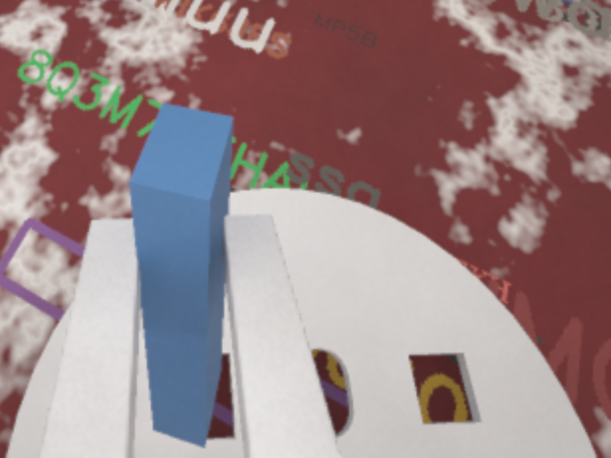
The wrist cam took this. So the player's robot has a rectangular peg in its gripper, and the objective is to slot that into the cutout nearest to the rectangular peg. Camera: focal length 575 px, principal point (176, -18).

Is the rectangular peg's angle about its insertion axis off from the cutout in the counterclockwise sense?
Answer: No.
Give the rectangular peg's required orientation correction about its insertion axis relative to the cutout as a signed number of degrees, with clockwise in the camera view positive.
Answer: -17.4°
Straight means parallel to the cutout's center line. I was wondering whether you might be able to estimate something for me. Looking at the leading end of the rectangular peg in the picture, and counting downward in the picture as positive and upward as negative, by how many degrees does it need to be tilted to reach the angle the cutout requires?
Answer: -22.2°
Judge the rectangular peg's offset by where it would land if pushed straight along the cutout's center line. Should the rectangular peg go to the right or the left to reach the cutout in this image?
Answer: The right
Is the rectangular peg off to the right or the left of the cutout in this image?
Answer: The left
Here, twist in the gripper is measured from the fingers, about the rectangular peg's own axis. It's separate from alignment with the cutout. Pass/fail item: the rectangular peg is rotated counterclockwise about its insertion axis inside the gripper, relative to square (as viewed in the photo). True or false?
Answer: False
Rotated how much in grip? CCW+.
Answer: -17.3°
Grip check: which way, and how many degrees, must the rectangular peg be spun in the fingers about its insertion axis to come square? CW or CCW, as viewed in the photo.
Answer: CCW 17.3°
